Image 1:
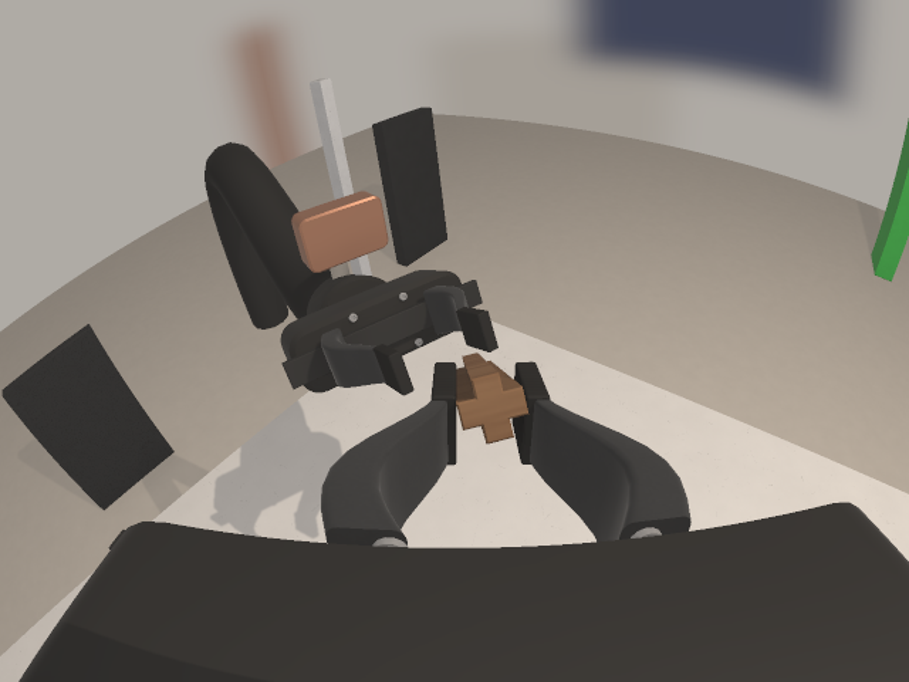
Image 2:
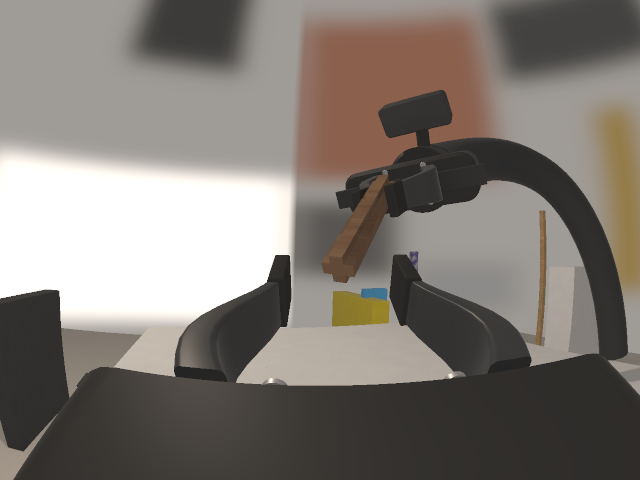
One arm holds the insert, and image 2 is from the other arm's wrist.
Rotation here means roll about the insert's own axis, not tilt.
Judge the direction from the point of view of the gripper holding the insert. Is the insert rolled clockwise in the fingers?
No
